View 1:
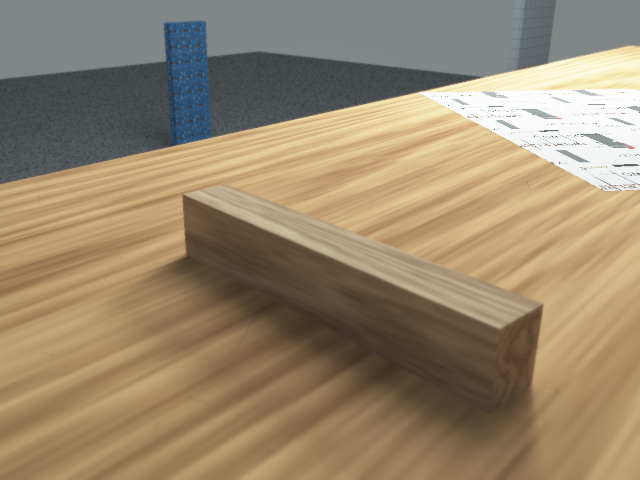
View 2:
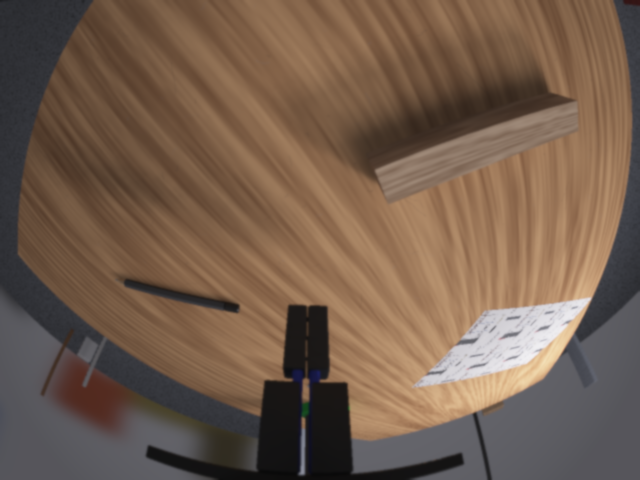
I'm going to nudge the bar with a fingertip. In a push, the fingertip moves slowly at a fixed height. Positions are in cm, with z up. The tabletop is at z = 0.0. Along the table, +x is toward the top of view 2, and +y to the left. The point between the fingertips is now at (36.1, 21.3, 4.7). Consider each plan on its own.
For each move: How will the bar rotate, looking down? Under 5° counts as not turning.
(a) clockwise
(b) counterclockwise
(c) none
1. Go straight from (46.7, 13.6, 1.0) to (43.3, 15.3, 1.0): b
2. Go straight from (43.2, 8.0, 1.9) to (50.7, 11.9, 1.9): b
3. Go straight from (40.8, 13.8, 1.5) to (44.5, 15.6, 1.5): a
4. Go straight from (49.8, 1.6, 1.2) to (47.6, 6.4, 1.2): c
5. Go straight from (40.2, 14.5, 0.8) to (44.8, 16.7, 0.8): a
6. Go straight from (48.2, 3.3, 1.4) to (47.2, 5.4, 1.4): c
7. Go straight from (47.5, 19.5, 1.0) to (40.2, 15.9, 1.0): b
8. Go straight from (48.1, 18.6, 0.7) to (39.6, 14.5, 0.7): b
